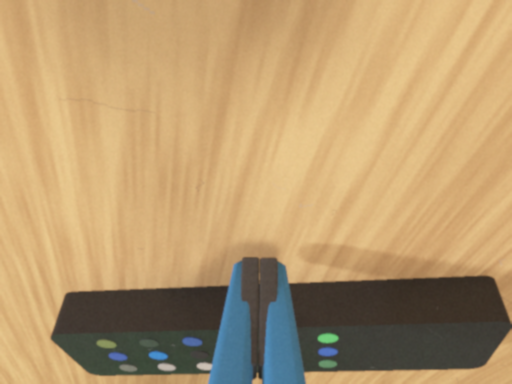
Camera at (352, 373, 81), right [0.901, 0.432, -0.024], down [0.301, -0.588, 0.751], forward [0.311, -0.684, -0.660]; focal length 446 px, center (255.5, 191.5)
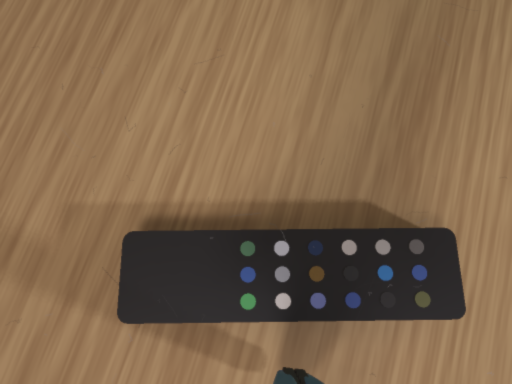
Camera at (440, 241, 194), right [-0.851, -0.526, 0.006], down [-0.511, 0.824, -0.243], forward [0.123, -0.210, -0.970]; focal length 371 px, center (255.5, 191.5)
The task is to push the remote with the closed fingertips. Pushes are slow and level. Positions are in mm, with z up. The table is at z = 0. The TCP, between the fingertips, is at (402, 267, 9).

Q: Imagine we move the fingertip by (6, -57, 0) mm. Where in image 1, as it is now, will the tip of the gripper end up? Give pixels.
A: (209, 338)

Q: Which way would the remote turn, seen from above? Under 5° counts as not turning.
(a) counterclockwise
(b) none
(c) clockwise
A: a

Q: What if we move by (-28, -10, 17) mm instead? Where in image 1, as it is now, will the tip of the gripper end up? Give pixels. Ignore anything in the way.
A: (151, 311)

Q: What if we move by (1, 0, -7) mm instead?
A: (263, 247)
